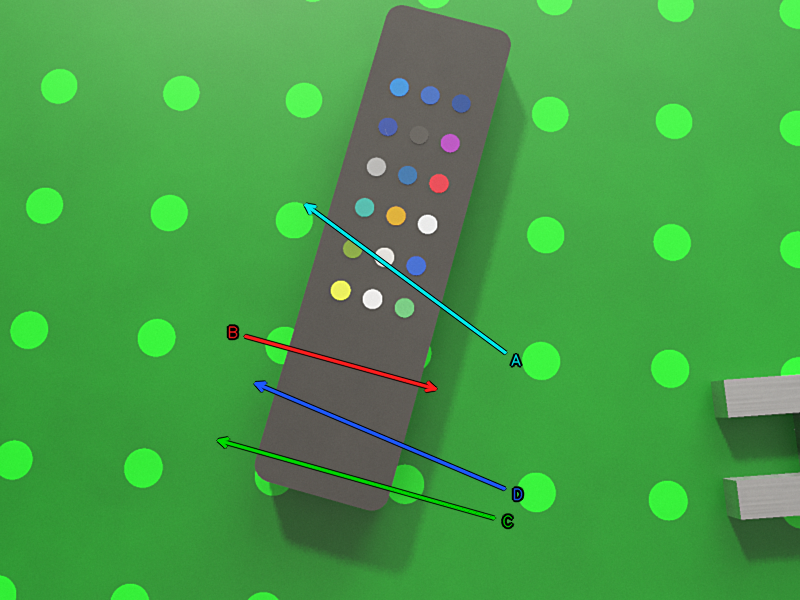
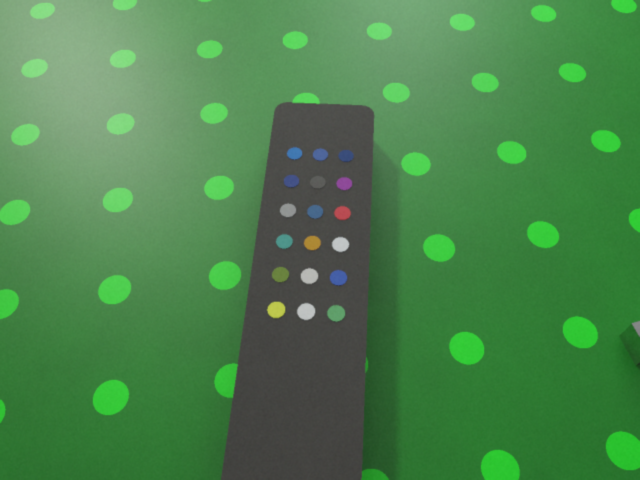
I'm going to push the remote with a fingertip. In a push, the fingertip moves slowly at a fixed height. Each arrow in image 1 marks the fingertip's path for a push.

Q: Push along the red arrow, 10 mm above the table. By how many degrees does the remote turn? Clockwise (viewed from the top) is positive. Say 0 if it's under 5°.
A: -32
